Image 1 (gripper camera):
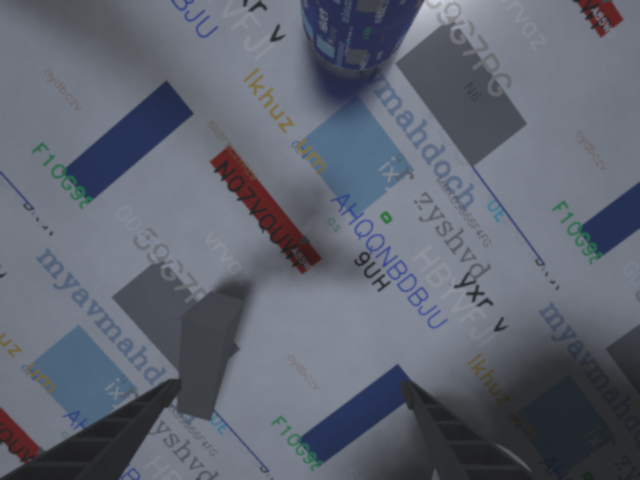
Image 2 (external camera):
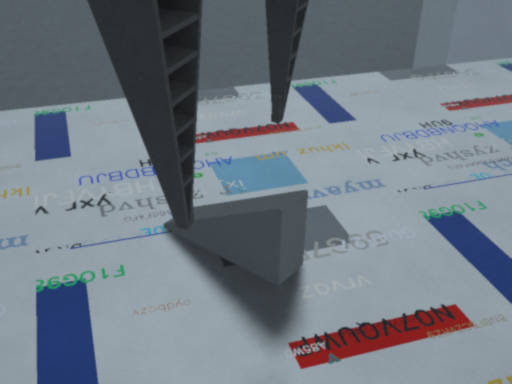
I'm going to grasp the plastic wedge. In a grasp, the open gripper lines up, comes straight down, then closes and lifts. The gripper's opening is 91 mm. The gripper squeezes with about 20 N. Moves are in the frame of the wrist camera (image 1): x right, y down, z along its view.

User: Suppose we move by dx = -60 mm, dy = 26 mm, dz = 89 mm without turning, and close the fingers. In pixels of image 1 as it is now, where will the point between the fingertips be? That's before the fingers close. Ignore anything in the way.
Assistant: [212, 368]

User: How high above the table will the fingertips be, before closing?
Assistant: 8 mm

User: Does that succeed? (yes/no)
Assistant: yes
